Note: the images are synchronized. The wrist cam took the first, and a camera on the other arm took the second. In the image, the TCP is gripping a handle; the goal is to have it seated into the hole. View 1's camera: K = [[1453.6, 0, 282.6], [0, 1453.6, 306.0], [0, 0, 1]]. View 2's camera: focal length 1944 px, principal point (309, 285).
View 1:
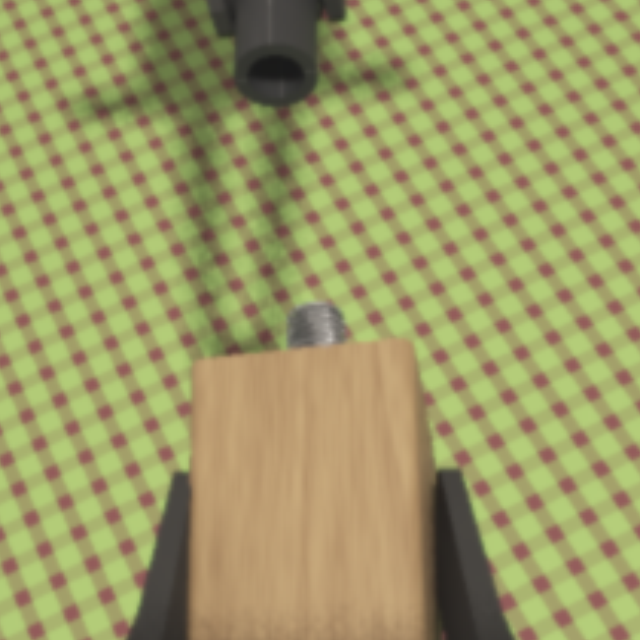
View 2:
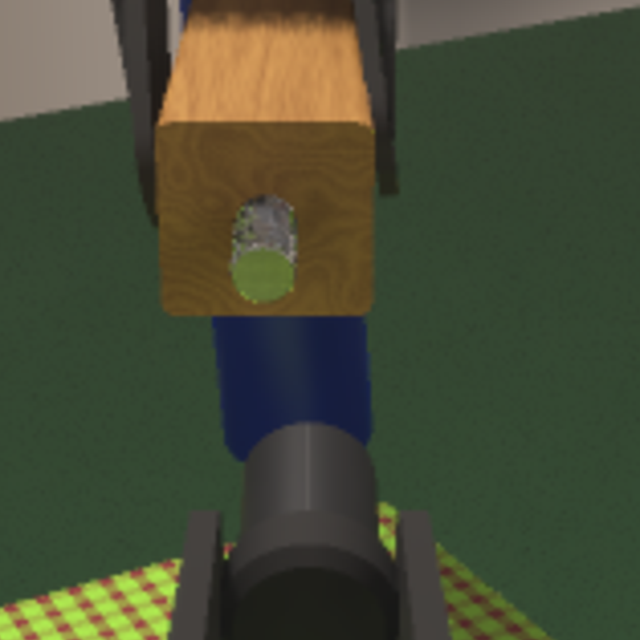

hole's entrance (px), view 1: (275, 76)
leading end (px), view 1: (316, 318)
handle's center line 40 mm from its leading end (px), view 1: (320, 591)
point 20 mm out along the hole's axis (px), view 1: (275, 171)
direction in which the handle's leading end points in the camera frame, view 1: [0.00, -0.78, 0.62]
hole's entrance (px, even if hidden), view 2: (309, 479)
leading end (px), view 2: (263, 275)
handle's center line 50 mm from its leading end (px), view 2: (270, 118)
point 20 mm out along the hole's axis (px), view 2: (309, 378)
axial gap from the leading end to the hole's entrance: 46.8 mm
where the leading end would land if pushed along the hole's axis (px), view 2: (253, 488)
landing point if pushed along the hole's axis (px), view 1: (312, 76)
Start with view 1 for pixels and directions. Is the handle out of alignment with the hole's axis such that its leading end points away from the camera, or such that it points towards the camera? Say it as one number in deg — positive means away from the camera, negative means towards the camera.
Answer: 0.0
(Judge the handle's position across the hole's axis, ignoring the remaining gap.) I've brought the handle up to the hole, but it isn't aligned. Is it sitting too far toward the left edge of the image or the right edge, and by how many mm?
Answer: The right edge, 5.6 mm
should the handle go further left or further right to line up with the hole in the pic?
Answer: further left
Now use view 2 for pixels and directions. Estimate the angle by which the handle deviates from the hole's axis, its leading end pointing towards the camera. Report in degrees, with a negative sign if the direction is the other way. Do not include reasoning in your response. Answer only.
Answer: 0.0
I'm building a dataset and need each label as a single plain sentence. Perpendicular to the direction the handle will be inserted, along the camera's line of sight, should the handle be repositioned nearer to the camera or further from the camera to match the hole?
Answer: It should be repositioned nearer to the camera.
